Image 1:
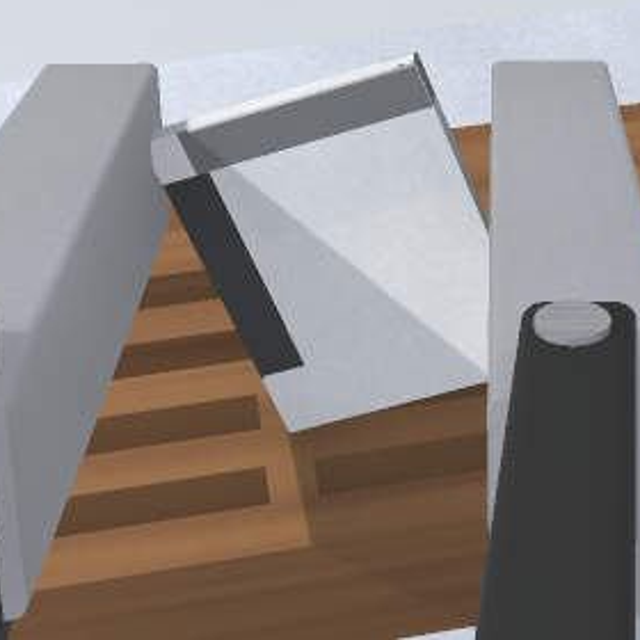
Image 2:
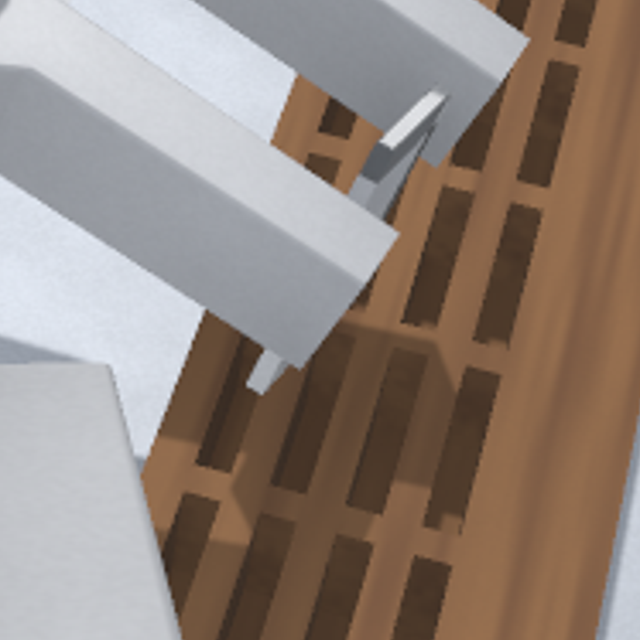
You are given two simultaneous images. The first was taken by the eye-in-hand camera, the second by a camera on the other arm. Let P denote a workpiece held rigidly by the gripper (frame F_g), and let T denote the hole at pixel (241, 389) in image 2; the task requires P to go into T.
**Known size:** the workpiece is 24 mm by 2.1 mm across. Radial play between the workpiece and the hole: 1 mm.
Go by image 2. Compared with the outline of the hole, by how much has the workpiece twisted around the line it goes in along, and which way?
Clockwise, 11°.
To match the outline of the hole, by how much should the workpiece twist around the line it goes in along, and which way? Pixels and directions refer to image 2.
Anticlockwise, 11°.
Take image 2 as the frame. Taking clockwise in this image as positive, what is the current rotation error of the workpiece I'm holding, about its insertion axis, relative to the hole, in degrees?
+11°
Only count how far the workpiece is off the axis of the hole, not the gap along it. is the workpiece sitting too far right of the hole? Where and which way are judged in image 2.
yes
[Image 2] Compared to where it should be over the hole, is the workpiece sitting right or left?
right
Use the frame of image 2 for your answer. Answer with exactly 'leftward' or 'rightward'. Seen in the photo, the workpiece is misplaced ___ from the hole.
rightward
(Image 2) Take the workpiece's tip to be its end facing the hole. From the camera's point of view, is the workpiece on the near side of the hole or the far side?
The far side.
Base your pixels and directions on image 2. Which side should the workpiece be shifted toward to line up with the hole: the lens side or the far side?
the lens side
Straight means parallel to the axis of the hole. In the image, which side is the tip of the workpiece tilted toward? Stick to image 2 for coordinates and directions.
Left
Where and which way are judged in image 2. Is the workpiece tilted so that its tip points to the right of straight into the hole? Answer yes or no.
no
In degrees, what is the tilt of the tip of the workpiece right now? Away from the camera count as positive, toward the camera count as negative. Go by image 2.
-16°
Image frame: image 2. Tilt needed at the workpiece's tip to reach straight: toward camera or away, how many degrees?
Away, 16°
